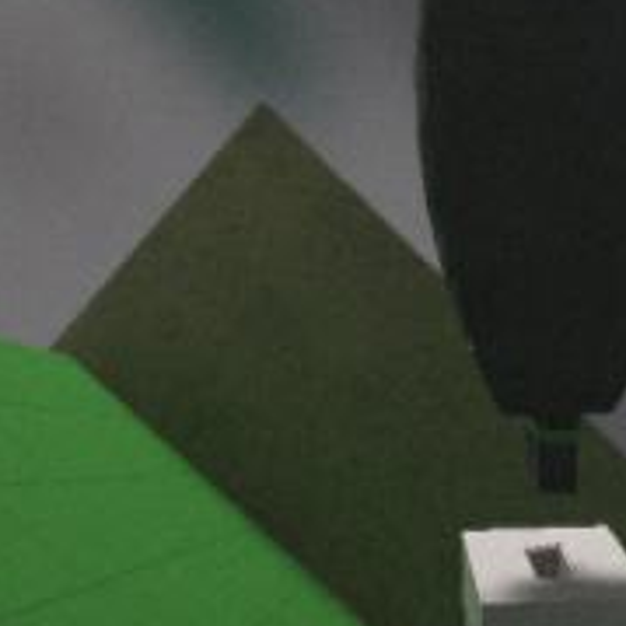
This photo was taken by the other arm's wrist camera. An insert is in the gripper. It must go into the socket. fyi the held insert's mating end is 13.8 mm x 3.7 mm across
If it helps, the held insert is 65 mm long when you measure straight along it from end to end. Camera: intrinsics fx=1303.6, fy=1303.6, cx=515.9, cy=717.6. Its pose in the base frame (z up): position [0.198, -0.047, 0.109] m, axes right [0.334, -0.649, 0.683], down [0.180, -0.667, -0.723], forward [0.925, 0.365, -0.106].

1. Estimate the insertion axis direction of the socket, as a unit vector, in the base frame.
[0.53, -0.48, -0.70]
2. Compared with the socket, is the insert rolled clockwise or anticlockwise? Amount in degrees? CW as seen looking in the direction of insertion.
0.0°
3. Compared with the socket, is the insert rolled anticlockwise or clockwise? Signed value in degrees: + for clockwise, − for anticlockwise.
0.0
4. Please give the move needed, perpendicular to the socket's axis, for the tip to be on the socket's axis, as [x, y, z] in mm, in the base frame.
[0.0, -0.1, 0.0]
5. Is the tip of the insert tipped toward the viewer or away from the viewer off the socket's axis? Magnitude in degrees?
0.0°
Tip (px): [549, 480]
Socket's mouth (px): [550, 561]
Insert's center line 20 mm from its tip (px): [550, 278]
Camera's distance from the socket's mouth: 14.0 cm
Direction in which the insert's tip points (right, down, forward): [0.01, 0.92, 0.39]
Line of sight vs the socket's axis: 74.1°
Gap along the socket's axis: 8.7 mm
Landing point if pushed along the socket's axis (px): [549, 561]
